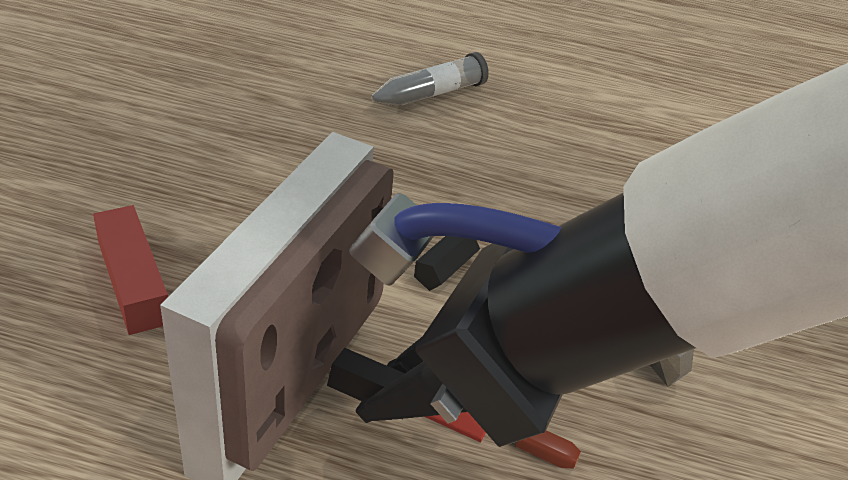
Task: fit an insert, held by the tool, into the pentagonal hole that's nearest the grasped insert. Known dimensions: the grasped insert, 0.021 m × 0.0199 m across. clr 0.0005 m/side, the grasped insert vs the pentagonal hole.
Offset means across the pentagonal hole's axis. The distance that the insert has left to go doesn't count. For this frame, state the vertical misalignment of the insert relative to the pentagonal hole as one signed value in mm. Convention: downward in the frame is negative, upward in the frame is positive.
-6.5 mm
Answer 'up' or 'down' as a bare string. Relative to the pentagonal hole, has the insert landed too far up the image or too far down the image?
down
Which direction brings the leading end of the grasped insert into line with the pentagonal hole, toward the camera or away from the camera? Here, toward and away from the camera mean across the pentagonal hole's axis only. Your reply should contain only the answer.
toward
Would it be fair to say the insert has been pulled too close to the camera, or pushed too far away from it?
pushed
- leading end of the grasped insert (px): (337, 367)
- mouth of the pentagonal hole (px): (324, 347)
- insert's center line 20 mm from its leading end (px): (372, 383)
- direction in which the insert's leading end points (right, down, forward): [-0.90, -0.35, 0.26]
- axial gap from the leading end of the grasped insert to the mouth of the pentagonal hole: 7.5 mm
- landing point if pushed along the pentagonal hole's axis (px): (324, 361)
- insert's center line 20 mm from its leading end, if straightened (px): (372, 383)
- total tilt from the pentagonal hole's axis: 0°
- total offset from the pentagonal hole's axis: 10.7 mm
